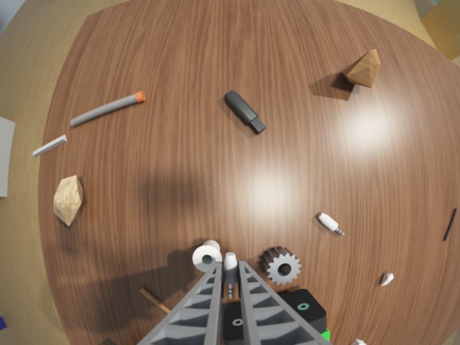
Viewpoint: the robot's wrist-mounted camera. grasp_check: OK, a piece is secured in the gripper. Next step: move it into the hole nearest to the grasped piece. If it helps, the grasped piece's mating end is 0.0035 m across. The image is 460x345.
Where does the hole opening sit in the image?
x=238, y=322
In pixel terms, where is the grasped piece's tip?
x=231, y=297
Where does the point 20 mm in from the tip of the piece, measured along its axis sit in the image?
x=230, y=273
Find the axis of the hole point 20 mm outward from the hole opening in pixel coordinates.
x=233, y=301
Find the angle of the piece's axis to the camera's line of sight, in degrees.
53
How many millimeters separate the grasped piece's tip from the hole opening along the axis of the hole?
26 mm
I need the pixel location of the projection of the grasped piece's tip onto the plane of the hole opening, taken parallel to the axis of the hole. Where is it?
x=237, y=324
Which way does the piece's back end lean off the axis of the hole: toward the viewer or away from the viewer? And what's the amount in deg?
7 degrees toward
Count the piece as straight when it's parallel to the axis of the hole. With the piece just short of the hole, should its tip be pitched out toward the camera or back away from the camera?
Out toward the camera
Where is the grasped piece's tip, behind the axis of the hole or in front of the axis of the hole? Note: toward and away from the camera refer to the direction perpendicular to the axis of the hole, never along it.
In front
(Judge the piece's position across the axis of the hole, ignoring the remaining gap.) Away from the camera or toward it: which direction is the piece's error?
Toward the camera.
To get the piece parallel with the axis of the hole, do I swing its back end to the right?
No
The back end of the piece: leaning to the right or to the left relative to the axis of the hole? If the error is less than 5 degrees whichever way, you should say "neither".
Right
